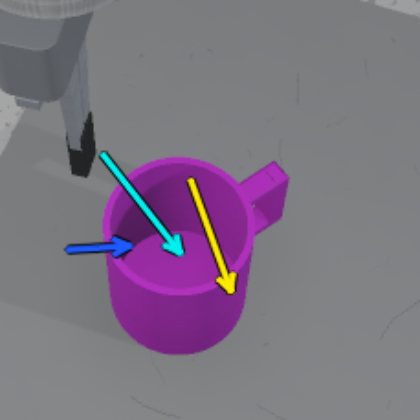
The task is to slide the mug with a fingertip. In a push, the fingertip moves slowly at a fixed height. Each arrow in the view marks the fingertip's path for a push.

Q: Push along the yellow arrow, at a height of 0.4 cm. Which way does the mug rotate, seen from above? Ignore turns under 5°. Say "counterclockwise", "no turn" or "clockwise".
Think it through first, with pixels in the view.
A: The push goes from (190, 180) to (230, 290).
In the view, it goes mostly down.
The center of mass is at (188, 256). Projected to the push's height, it's at (187, 280).
The push's line passes right of the center of mass.
Pushing down, right of the center of mass, turns it clockwise.
Answer: clockwise
